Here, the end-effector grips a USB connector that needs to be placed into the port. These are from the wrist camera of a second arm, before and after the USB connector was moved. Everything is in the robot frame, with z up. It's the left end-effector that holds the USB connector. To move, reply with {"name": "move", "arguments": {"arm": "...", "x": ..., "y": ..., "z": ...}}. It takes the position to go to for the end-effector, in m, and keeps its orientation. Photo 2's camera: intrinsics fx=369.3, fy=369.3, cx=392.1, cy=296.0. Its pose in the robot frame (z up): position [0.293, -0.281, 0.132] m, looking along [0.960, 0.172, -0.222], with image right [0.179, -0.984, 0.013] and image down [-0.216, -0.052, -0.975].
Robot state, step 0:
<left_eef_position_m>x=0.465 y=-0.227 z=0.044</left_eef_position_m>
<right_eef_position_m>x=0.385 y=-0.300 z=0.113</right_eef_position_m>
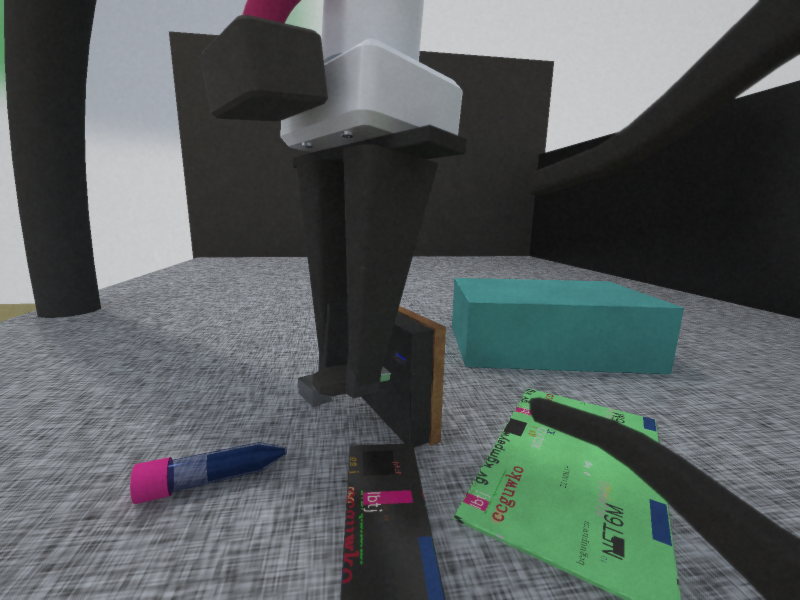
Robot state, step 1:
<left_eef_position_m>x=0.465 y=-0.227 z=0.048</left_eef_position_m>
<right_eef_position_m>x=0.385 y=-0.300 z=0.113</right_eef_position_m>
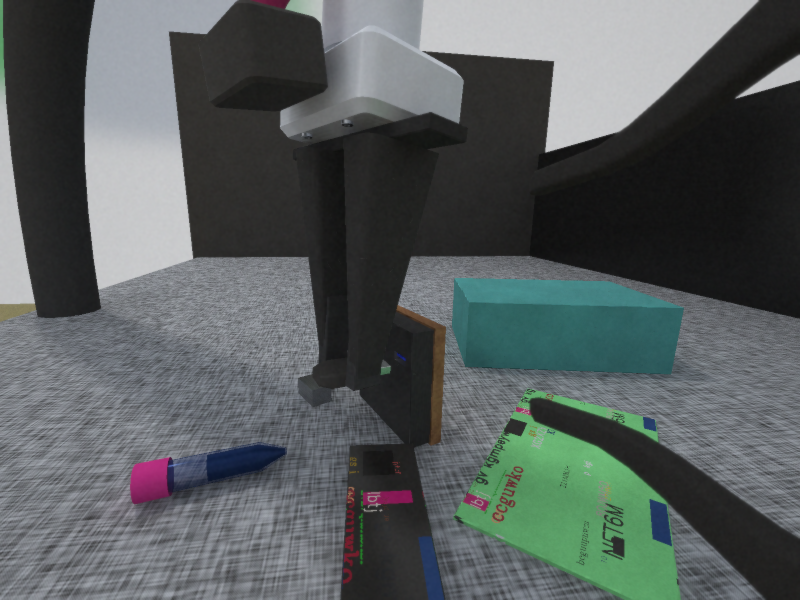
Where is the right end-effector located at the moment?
x=0.385 y=-0.300 z=0.113
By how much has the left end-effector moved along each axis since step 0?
x=0.000 y=0.000 z=0.004
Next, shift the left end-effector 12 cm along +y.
{"name": "move", "arguments": {"arm": "left", "x": 0.465, "y": -0.107, "z": 0.048}}
